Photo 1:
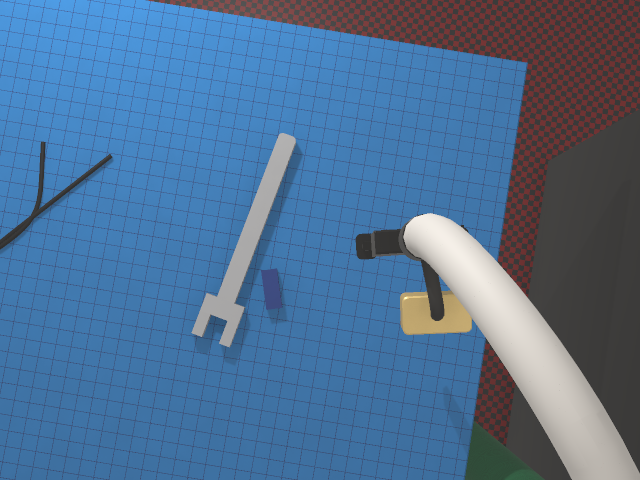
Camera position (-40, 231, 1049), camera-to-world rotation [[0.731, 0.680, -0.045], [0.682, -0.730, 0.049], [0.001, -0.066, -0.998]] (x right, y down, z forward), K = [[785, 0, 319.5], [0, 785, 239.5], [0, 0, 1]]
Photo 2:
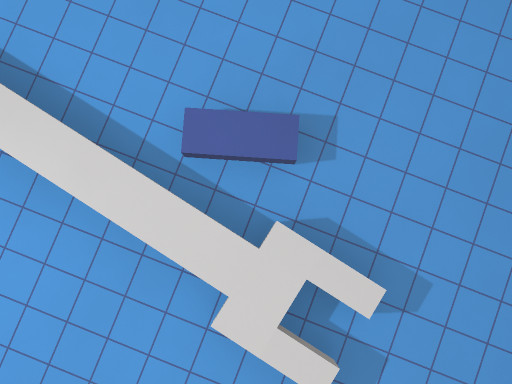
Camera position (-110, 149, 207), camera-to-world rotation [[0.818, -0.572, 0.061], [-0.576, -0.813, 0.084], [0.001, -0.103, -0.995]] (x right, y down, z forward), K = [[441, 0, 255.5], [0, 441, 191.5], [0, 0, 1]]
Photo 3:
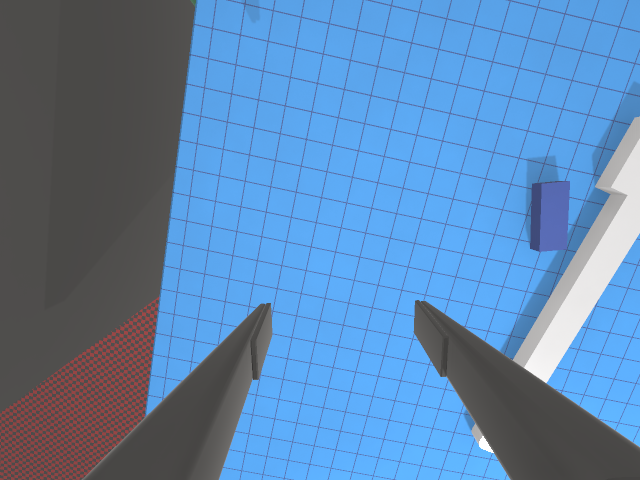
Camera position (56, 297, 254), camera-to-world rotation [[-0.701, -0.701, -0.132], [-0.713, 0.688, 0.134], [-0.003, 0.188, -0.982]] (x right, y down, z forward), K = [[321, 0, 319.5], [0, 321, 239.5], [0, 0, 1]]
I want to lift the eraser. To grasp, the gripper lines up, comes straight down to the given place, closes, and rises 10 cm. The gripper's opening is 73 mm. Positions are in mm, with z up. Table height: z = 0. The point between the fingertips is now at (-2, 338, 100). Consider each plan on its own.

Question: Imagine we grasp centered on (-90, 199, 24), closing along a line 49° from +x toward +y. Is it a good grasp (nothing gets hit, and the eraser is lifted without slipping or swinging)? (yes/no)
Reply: no

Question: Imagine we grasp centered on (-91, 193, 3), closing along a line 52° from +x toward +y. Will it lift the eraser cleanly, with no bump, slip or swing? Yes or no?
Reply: No

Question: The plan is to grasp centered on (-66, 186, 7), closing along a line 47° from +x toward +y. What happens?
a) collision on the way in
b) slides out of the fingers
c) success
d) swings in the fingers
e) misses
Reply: c
